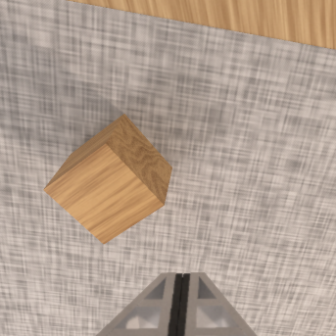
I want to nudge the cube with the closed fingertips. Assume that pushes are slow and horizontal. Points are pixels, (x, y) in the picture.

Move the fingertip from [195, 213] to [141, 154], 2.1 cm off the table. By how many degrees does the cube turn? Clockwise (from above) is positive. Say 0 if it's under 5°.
-41
